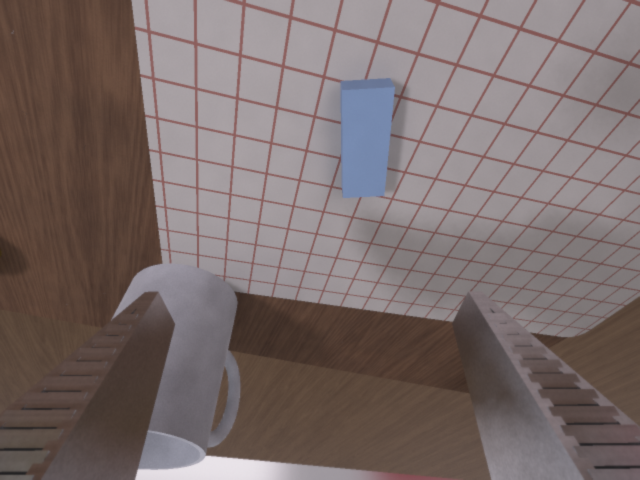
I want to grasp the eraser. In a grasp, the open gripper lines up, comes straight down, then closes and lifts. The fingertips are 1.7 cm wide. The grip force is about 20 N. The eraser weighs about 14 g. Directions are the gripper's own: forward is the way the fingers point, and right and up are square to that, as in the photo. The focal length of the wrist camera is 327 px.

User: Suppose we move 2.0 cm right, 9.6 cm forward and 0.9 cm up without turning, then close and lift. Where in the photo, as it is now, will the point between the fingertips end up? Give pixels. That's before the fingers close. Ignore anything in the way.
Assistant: (353, 143)

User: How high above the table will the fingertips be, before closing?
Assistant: 0.8 cm

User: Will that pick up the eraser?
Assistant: Yes.

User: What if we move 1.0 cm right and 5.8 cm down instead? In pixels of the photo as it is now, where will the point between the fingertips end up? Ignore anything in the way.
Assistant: (336, 385)

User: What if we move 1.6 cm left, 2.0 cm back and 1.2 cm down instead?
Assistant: (261, 385)

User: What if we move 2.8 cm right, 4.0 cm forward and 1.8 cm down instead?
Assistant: (376, 256)

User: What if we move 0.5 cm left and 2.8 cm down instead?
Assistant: (301, 351)

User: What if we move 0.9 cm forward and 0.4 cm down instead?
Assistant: (314, 292)

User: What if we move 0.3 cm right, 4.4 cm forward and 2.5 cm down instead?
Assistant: (321, 262)

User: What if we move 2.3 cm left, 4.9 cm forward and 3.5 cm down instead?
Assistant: (269, 268)

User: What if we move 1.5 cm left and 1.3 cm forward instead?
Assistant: (271, 278)
